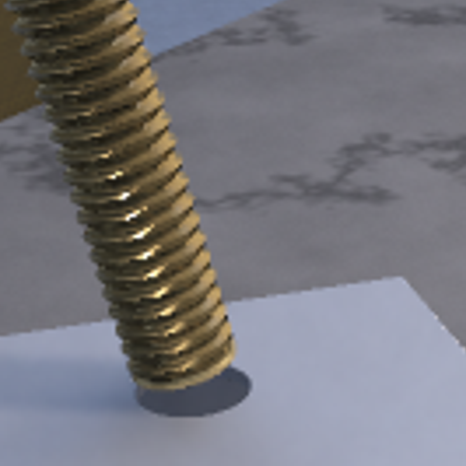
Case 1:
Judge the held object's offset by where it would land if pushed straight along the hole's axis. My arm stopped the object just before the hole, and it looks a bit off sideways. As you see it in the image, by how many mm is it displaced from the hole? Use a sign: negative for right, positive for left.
+0.8 mm
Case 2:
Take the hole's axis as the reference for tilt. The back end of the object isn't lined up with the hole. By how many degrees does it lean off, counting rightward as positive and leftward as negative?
-11°
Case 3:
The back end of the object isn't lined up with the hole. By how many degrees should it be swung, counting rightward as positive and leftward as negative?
+11°
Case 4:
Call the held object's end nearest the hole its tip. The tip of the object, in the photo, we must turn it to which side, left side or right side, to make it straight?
left
